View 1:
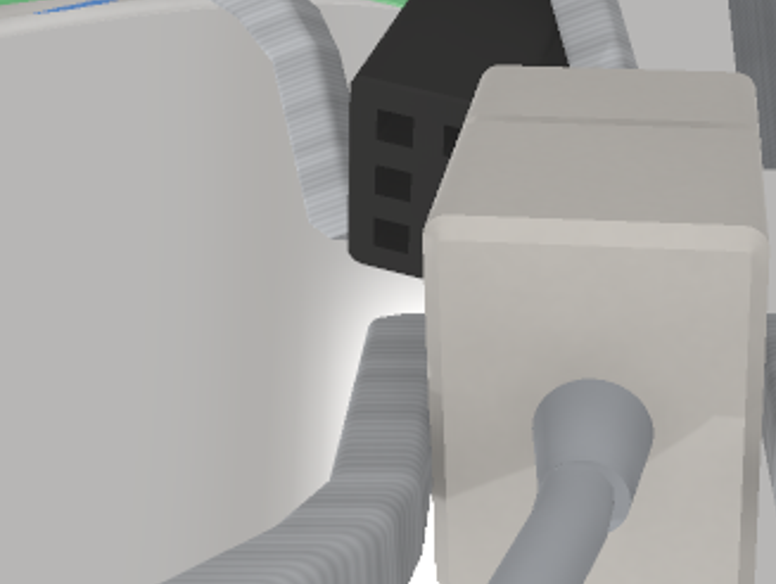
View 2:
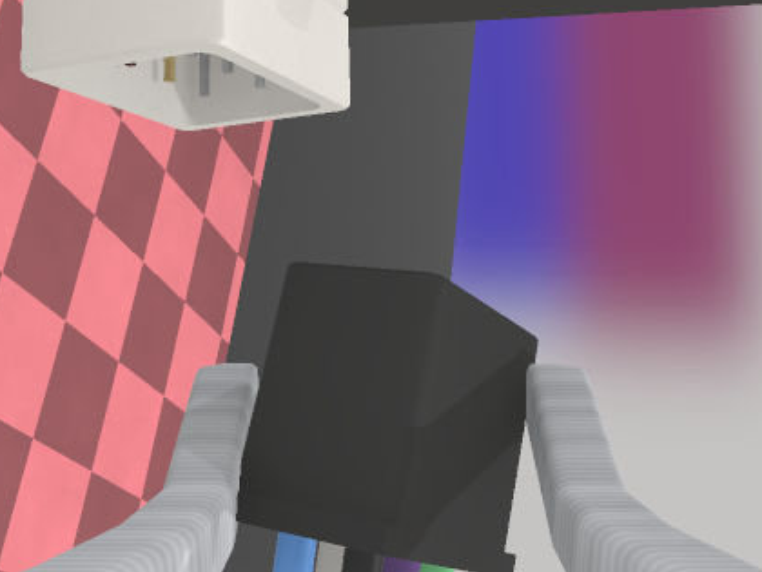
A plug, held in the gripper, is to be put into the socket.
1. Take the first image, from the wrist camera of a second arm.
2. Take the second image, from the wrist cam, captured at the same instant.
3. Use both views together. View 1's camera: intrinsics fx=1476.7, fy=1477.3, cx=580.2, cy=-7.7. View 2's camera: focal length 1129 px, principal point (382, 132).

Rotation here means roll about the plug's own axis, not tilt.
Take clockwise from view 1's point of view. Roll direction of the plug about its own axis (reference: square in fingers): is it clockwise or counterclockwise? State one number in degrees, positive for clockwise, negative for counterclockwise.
30
